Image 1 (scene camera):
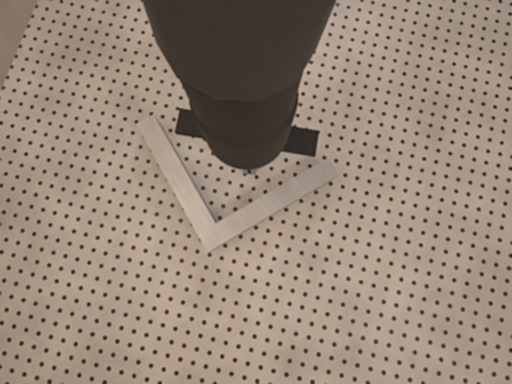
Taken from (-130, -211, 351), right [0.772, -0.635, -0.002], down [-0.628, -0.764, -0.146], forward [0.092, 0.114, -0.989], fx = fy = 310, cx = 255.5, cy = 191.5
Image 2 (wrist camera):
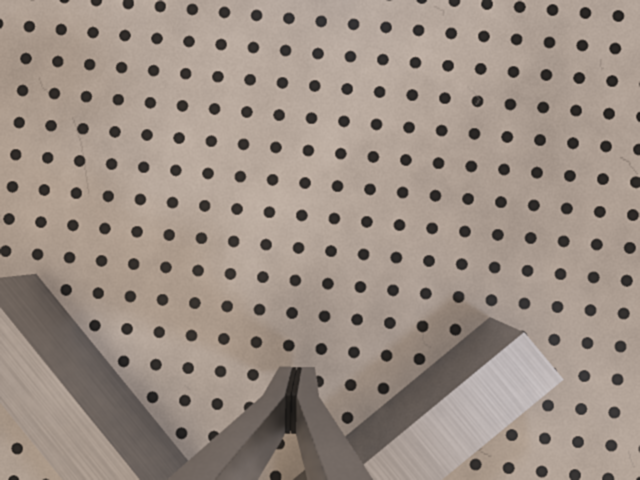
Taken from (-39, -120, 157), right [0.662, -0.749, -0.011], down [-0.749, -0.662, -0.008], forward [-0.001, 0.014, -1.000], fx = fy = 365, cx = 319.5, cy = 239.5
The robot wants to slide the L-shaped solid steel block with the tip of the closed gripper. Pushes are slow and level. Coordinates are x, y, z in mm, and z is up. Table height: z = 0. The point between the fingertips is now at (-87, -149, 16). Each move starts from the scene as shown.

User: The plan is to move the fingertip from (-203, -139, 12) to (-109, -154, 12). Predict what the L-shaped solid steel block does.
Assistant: It slides along with almost no turn.

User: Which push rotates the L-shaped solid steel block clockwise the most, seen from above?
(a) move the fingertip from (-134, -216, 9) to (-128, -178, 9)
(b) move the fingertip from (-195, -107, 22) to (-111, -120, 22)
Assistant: (b)

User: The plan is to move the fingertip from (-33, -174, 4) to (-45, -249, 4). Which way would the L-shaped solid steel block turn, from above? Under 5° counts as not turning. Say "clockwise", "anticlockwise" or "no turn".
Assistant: clockwise
